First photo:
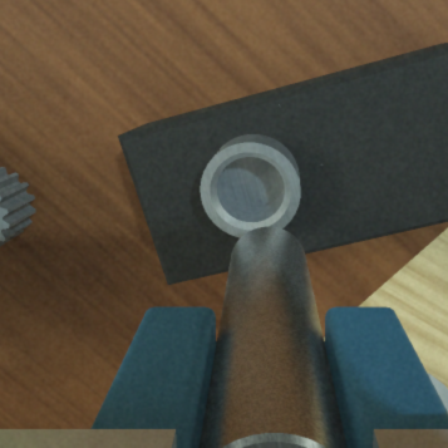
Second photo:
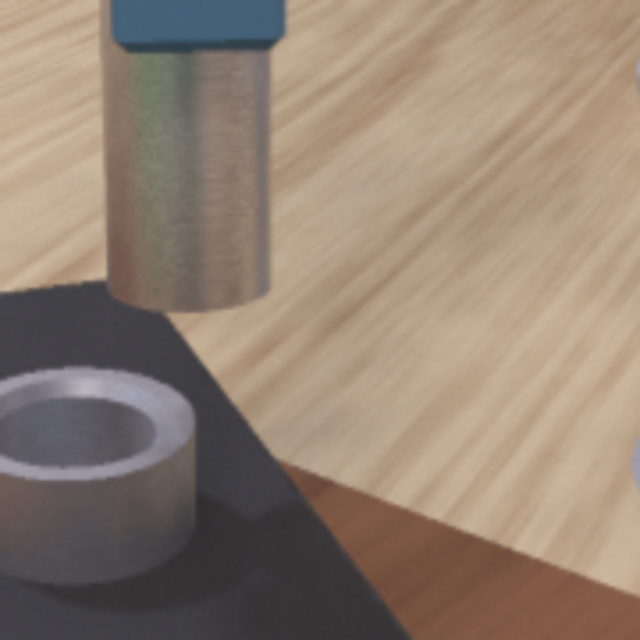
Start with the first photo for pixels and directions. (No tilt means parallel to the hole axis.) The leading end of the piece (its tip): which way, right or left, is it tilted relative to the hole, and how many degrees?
Left, 3°

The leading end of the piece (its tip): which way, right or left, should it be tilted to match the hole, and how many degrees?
Right, 3°

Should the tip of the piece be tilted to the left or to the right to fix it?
The tip should be tilted to the right.

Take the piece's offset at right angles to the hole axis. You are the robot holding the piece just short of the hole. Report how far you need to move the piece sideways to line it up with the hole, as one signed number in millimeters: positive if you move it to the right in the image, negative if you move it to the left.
-7.6 mm

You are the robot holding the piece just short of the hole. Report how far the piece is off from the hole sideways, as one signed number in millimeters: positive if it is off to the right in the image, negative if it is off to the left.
+7.6 mm

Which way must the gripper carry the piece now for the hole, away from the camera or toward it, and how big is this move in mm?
Toward the camera, 11.8 mm.

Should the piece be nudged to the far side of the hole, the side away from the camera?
No

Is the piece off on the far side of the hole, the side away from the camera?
Yes
